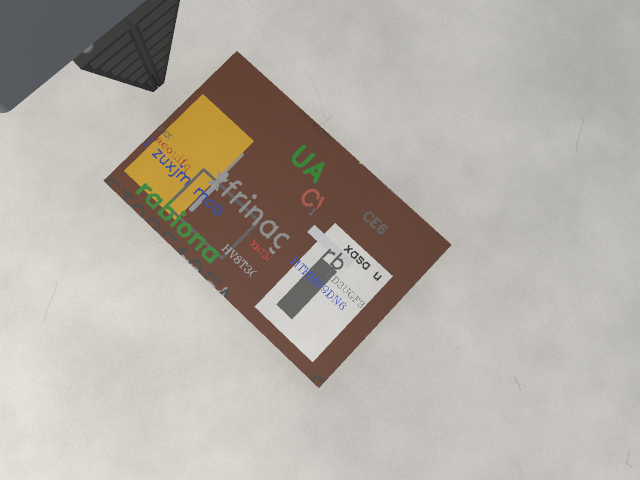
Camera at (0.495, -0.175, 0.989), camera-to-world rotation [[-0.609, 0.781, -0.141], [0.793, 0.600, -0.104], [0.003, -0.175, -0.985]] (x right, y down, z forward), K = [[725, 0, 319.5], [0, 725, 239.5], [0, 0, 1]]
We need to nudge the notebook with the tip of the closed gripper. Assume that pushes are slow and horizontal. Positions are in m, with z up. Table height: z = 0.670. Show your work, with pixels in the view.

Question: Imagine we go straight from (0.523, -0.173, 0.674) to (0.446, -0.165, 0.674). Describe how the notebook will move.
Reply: Center of mass: (276, 215)
Path: (280, 425) to (404, 291)
Looking along the push, its line passes 0.064 m right of the center of mass.
Pushing on the right turns it counterclockwise.
Answer: It slides, and turns counterclockwise by about 30° (seen from above).
